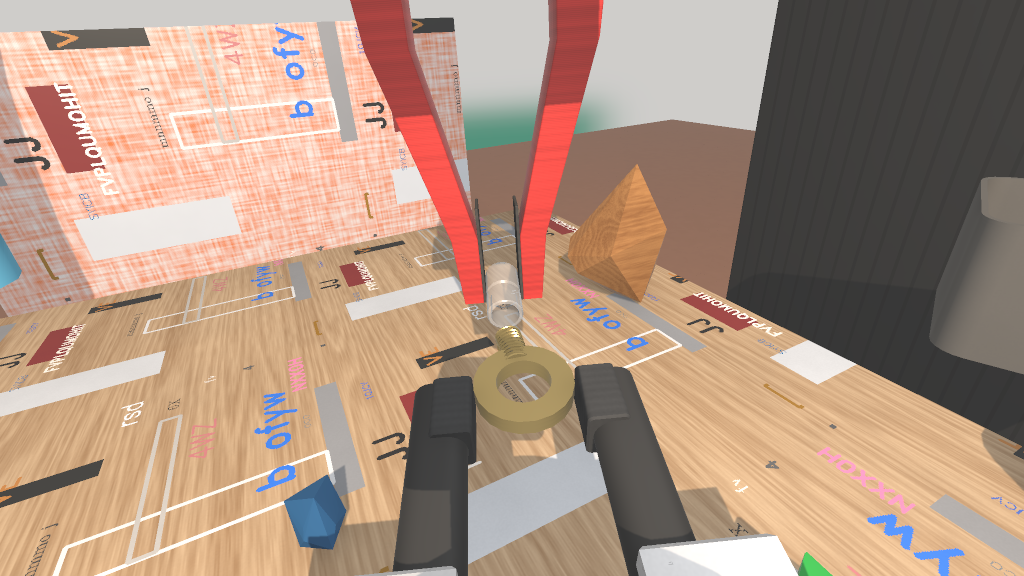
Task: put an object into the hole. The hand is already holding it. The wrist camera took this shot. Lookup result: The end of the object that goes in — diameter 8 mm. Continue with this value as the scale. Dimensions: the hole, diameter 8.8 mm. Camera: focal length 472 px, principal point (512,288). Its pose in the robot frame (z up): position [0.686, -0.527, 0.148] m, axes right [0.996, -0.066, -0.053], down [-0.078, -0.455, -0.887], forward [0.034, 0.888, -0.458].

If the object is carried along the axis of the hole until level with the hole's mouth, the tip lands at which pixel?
(505,315)
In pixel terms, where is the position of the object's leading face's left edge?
(495,337)
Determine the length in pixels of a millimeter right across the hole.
3.2
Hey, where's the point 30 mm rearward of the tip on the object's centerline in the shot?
(532,414)
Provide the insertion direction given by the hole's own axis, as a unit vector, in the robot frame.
[0.00, 0.99, 0.14]
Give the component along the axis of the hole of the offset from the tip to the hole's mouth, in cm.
1.0 cm
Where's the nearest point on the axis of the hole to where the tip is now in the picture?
(507,335)
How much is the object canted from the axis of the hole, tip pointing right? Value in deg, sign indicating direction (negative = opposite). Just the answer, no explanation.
-7.9
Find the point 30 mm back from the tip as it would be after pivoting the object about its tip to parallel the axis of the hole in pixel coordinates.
(515,415)
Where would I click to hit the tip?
(507,335)
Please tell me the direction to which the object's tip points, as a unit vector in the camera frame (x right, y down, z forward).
[-0.21, -0.57, 0.80]
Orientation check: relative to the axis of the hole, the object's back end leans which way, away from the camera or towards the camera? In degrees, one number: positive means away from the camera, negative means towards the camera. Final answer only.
1.1
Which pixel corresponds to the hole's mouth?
(505,315)
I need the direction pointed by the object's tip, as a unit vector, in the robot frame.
[-0.14, 0.98, 0.15]
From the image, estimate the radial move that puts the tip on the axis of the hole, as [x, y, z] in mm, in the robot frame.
[-0.1, 0.0, 0.0]
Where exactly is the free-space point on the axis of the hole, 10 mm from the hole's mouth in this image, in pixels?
(507,336)
